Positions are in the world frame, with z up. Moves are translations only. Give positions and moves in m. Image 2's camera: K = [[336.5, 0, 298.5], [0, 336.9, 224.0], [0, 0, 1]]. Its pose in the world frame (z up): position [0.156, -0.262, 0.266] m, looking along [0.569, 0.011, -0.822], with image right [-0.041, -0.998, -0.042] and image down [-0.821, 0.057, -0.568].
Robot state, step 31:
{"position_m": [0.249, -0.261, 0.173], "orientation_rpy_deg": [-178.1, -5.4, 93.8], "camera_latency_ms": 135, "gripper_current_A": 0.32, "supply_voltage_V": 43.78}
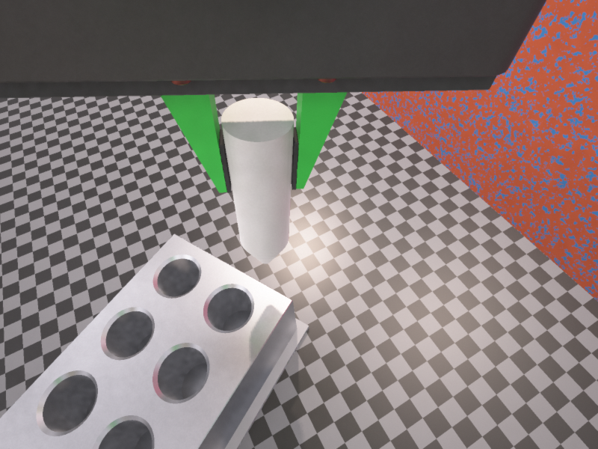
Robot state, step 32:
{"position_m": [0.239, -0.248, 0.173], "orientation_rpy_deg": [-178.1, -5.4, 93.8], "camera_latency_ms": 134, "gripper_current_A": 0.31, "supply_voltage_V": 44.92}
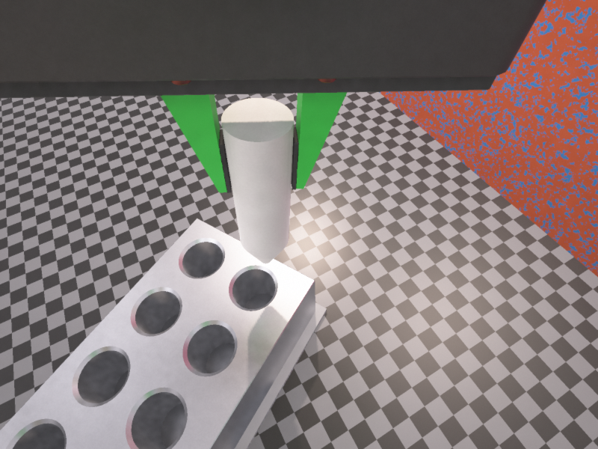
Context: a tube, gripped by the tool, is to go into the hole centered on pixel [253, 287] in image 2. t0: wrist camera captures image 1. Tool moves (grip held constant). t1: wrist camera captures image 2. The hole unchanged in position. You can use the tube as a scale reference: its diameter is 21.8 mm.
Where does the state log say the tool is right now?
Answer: [0.239, -0.248, 0.173]
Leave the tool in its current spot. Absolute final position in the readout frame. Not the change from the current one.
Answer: [0.239, -0.248, 0.173]
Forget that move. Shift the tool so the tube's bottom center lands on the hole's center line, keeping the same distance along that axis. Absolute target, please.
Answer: [0.235, -0.238, 0.173]
